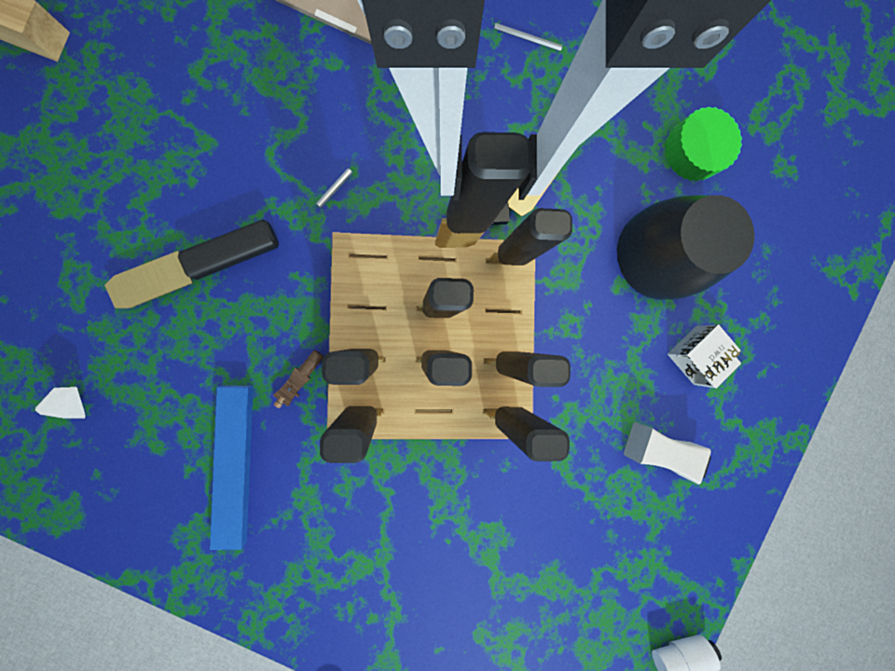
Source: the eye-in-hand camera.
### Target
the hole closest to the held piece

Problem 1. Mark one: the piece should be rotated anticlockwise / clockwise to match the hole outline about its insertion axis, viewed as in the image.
clockwise
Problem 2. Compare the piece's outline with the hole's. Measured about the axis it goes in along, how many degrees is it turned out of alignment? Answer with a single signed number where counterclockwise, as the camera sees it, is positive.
+3 degrees
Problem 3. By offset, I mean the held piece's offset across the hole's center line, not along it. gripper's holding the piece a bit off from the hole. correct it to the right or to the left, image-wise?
to the left
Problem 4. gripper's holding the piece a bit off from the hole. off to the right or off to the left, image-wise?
to the right
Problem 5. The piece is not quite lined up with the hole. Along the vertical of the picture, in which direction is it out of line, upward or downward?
Upward
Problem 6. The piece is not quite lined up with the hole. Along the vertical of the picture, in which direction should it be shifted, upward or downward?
Downward
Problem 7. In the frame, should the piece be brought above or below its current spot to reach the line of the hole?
Below
